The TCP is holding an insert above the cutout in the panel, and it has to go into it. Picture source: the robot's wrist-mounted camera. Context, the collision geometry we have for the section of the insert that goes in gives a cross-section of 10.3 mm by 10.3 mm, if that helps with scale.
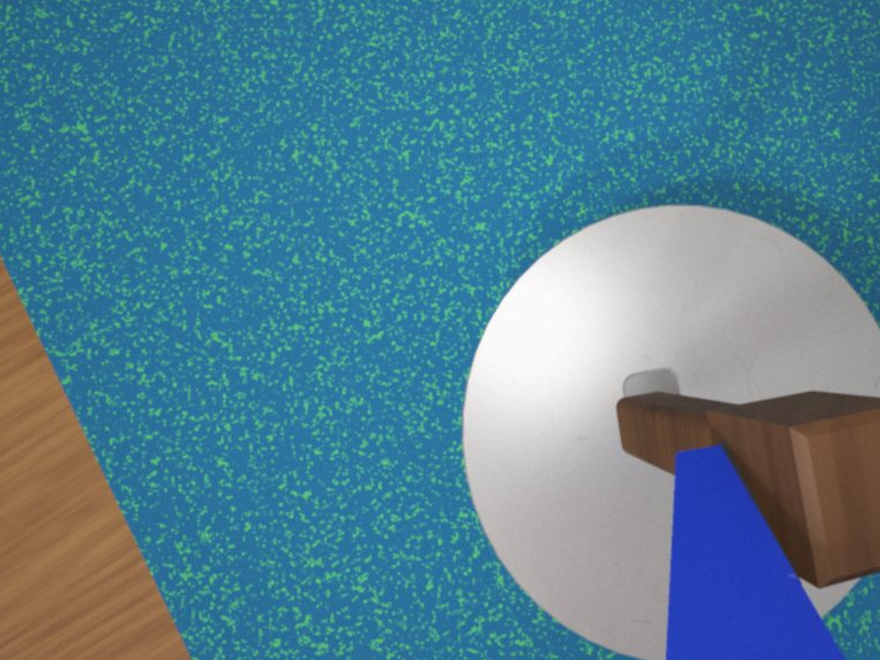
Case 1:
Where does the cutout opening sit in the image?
(654, 400)
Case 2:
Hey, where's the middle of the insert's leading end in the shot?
(643, 422)
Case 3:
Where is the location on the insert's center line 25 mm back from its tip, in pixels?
(704, 440)
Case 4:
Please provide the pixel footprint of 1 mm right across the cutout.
4.6
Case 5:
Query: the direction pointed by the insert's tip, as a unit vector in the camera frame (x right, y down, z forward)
[-0.22, 0.15, 0.97]
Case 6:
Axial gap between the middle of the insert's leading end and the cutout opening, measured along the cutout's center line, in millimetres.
Can't tell exactly when looking along the axis: about 13 to 28 mm. A look from the side would settle it.
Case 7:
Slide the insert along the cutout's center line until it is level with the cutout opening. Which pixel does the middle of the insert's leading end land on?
(627, 409)
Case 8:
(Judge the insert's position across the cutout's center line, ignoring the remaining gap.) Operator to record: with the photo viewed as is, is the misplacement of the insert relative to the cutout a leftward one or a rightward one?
Leftward
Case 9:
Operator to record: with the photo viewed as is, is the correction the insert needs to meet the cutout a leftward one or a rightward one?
Rightward
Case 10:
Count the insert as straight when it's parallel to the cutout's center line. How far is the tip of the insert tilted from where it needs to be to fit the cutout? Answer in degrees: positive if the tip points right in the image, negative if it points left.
-10.2°
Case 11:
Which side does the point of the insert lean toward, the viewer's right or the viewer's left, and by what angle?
The viewer's left, 10.2°
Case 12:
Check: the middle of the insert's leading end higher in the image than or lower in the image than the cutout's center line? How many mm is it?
1.9 mm lower
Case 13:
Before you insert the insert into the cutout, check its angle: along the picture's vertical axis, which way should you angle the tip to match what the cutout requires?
Up
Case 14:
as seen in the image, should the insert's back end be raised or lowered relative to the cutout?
it should be lowered.
